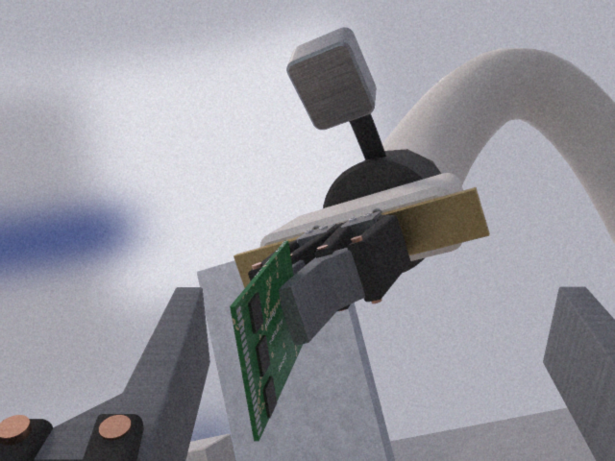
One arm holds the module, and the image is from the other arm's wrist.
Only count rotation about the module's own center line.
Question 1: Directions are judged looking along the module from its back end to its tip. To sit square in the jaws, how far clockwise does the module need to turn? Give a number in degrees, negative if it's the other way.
+12
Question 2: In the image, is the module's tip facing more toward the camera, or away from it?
Toward
